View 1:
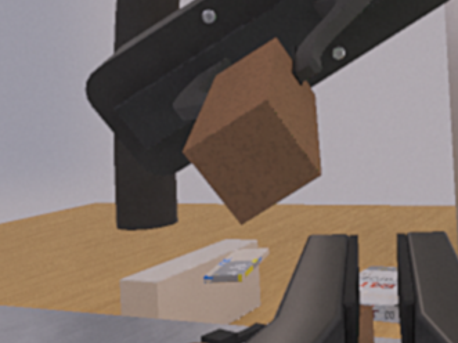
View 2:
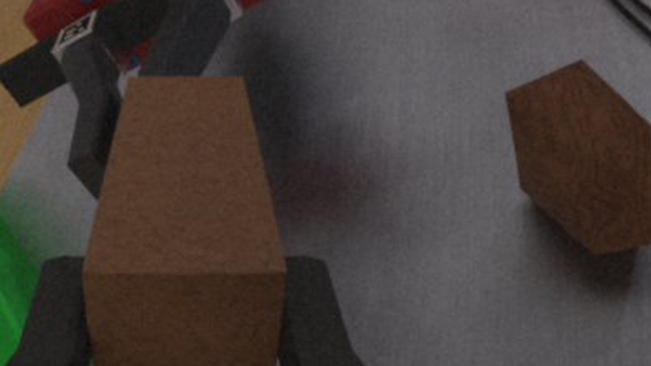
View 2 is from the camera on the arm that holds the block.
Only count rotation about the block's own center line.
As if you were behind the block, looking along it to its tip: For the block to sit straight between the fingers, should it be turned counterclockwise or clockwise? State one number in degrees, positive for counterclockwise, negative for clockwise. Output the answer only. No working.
0.0
